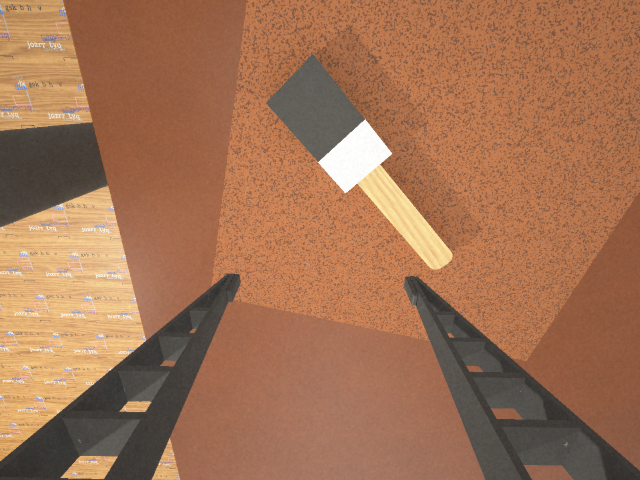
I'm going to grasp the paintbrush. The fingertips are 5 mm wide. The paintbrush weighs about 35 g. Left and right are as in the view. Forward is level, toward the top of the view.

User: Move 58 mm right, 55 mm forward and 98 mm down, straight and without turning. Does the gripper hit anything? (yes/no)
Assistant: yes

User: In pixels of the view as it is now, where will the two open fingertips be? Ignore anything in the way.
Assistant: [360, 125] and [470, 126]

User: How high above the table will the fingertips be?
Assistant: -5 mm

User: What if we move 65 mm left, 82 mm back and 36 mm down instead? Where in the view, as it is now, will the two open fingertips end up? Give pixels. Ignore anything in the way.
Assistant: [166, 361] and [275, 363]

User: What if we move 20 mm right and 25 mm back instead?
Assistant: [288, 325] and [441, 328]

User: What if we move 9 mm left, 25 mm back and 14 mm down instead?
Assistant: [234, 307] and [374, 310]

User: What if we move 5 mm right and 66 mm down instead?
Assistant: [274, 224] and [387, 225]

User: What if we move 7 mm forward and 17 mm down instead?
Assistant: [247, 247] and [397, 249]

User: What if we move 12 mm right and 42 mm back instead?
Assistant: [274, 354] and [420, 357]

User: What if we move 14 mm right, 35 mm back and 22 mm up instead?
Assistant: [271, 381] and [443, 384]
